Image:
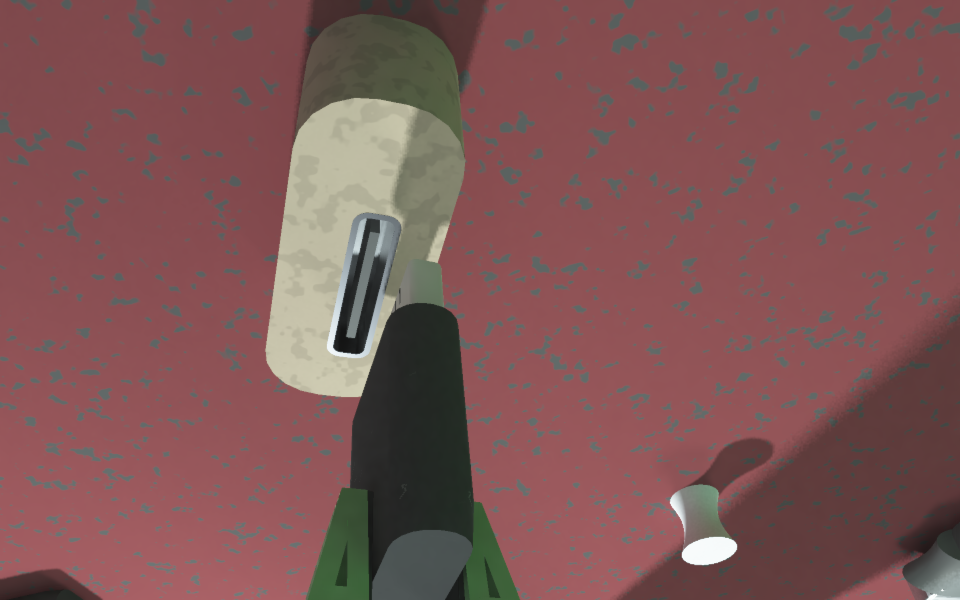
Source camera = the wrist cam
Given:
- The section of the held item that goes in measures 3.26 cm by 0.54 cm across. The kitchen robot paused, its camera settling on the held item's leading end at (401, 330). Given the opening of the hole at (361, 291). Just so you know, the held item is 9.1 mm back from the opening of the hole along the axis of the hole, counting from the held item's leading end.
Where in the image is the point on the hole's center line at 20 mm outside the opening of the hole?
(357, 377)
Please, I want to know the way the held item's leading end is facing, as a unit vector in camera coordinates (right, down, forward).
[-0.08, -0.69, 0.71]
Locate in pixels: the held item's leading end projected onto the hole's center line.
(359, 328)
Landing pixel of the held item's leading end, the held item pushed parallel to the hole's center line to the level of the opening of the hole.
(401, 293)
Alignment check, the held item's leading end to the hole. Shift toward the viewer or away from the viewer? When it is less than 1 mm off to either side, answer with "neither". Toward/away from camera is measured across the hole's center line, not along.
neither
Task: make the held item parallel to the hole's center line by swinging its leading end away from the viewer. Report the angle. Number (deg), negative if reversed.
-1
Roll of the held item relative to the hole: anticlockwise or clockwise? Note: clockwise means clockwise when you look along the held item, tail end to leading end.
clockwise
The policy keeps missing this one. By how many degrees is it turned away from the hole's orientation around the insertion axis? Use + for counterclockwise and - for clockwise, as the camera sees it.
-3°
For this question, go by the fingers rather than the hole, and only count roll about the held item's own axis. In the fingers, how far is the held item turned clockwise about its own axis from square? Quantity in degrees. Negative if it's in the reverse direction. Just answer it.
0
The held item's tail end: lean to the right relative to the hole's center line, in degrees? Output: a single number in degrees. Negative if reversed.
1
